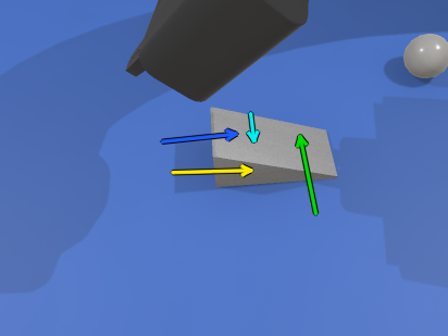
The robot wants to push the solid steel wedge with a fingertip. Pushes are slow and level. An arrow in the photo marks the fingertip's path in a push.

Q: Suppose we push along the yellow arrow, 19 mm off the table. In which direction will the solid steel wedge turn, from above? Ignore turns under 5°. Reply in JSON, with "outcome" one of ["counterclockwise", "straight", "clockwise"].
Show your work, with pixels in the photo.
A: The push goes from [172, 172] to [250, 170].
In the photo, it goes mostly right.
The center of mass is at [256, 149].
The push's line passes below the center of mass.
Pushing right, below the center of mass, turns it counterclockwise.
Answer: {"outcome": "counterclockwise"}
